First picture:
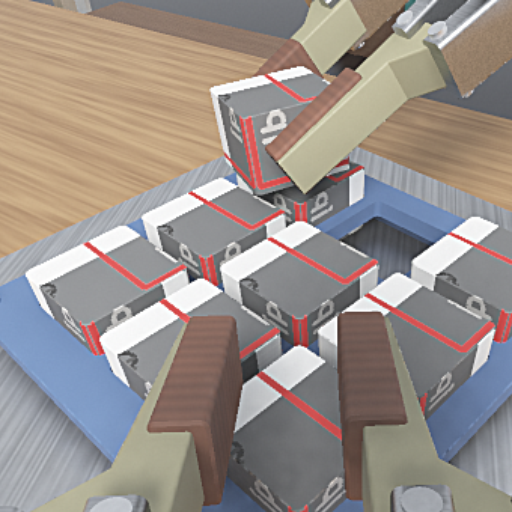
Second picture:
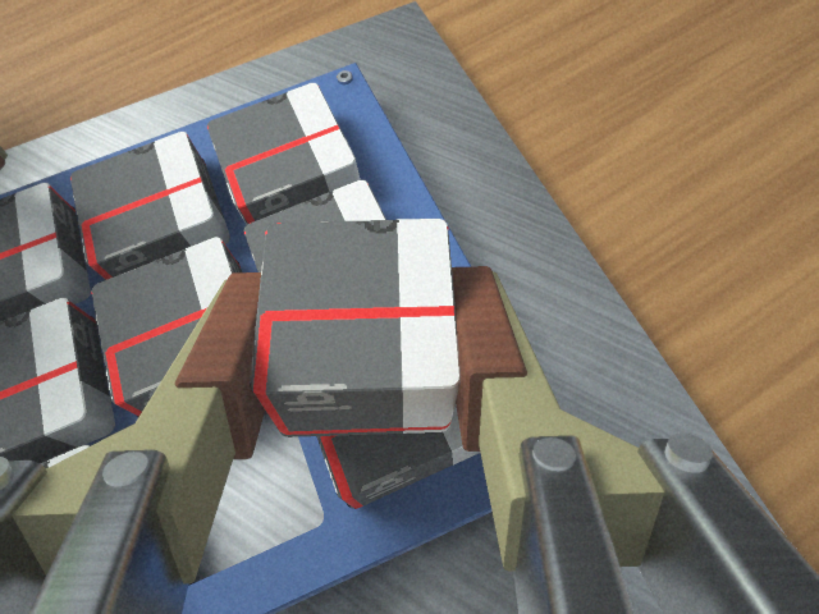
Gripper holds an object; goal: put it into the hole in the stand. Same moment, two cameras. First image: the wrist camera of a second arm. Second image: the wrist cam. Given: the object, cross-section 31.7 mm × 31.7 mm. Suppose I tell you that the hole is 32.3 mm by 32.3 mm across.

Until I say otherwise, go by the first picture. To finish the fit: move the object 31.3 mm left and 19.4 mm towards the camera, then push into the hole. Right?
No. That move goes the wrong way. Swing the object's back end 4 degrees right and 4 degrees towards the camera, pivoting on its leading end. Turn it 21 degrees counterclockwise, as seen from its back end. Move the object 31.3 mm right and 19.4 mm towards the camera. Then guide it straight in.
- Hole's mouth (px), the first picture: (384, 238)
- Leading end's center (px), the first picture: (285, 164)
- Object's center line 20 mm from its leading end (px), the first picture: (276, 100)
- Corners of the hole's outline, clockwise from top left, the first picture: (312, 240), (377, 200), (455, 236), (391, 284)
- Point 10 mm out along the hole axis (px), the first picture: (385, 211)
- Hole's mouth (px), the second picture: (229, 480)
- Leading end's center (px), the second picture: (365, 356)
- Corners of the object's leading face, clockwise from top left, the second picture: (289, 289), (440, 285), (451, 432), (278, 438)
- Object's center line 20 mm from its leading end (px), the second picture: (357, 307)
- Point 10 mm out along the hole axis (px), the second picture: (210, 471)
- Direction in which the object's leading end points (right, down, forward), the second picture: [0.00, 0.48, 0.88]
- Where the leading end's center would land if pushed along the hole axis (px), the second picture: (376, 381)
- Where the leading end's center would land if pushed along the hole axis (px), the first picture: (288, 206)
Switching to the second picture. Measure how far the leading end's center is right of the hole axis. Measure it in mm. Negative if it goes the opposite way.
30.4
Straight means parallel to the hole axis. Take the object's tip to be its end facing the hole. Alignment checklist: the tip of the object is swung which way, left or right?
left
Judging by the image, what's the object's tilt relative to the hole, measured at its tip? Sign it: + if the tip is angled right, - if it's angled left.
-5°
